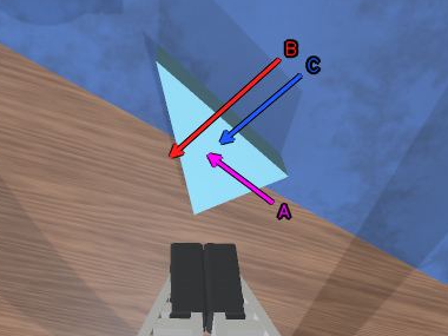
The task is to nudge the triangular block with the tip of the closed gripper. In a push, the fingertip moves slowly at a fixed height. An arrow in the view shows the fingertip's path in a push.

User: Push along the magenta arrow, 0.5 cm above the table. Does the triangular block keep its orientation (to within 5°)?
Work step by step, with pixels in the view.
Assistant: The push goes from [271, 202] to [209, 155].
In the view, it goes mostly left.
The center of mass is at [214, 146]. Projected to the push's height, it's at [213, 141].
The push's line passes below the center of mass.
Pushing left, below the center of mass, turns it clockwise.
Answer: No
